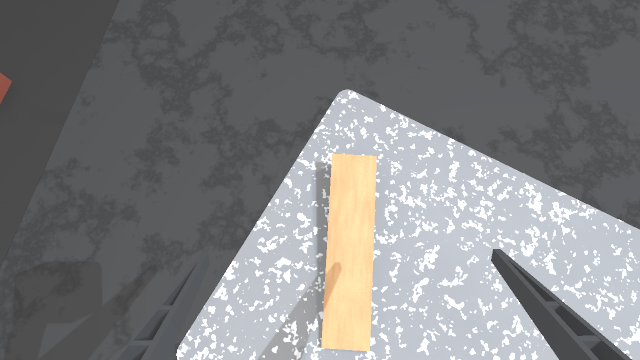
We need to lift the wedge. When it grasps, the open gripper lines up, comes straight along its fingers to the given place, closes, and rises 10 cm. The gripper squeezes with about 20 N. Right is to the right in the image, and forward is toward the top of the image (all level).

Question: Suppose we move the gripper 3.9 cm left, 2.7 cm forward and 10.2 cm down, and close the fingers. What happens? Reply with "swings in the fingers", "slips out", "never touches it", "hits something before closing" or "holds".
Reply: hits something before closing

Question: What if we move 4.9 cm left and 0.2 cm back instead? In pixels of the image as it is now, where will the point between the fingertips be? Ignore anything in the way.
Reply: [207, 263]

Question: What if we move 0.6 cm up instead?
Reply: [351, 254]

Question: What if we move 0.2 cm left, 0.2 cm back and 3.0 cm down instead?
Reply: [341, 270]
